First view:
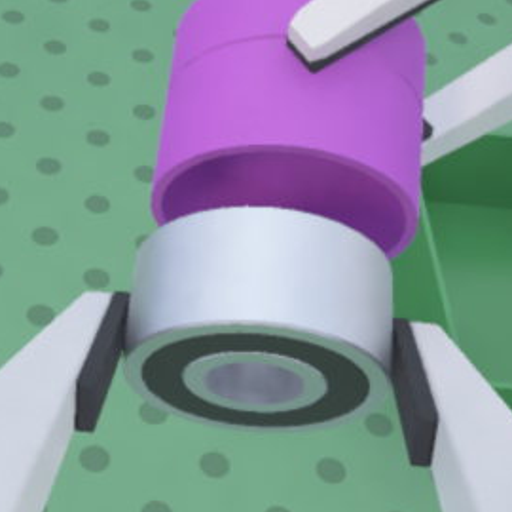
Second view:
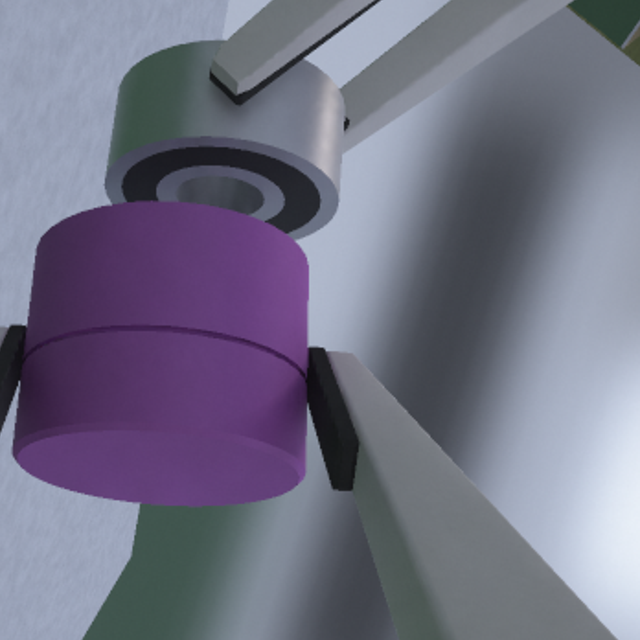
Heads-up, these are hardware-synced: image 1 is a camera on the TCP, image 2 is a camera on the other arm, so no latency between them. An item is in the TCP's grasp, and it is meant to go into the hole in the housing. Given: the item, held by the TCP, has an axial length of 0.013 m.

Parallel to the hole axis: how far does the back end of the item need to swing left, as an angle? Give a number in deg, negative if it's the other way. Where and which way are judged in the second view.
3
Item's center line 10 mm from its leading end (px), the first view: (255, 361)
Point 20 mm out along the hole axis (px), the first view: (265, 379)
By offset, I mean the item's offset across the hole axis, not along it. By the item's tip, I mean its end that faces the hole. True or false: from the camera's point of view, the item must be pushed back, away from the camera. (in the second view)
False
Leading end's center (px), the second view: (219, 197)
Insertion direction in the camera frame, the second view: [-0.09, 0.92, -0.38]
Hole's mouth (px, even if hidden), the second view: (170, 267)
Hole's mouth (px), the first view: (282, 218)
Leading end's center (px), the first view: (261, 277)
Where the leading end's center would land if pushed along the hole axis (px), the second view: (215, 276)
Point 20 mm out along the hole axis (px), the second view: (180, 118)
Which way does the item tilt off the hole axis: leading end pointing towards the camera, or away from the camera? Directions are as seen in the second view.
Away
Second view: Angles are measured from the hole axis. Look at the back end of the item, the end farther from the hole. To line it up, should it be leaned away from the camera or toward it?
Away
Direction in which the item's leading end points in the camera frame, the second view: [-0.14, 0.93, -0.35]
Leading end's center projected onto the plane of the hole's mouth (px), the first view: (270, 194)
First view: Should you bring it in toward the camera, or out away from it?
Out away from it
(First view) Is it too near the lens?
Yes
